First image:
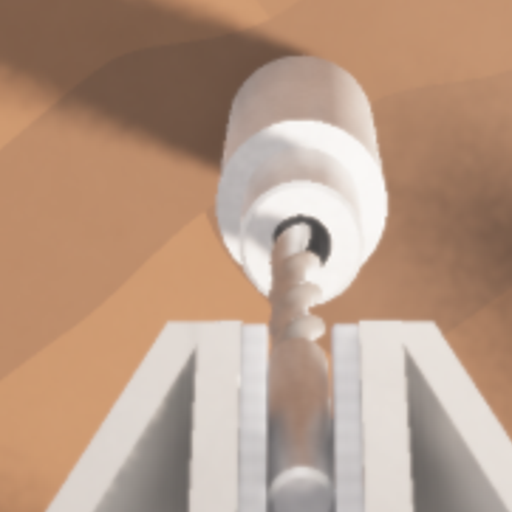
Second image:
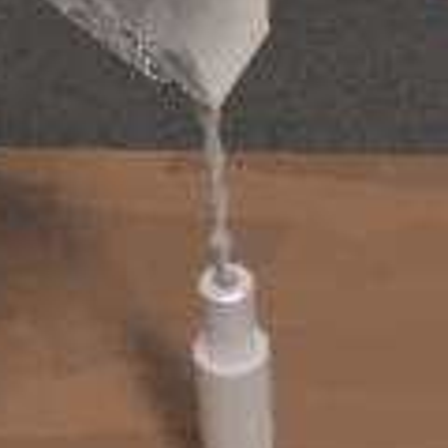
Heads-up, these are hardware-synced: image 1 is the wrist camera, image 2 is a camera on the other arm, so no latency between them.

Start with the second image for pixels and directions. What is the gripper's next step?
It's lined up and straight, so slide it straight in.

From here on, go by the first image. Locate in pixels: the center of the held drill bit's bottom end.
(294, 245)

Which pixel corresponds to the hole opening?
(301, 244)

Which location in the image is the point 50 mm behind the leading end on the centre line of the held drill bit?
(300, 453)

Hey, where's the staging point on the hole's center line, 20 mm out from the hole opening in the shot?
(301, 306)

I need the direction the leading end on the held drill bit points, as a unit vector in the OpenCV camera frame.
[-0.01, -0.04, 1.00]

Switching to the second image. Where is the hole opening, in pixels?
(225, 280)

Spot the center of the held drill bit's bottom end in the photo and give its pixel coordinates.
(223, 278)

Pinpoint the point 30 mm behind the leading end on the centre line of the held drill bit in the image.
(209, 132)

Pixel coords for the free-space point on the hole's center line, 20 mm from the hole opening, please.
(218, 184)

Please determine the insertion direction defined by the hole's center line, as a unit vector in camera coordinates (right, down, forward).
[0.02, 0.76, 0.65]

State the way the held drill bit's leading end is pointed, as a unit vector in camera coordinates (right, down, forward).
[0.02, 0.74, 0.67]

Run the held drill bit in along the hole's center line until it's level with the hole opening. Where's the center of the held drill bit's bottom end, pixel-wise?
(223, 279)

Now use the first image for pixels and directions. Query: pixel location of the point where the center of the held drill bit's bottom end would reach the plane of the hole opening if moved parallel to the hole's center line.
(294, 245)
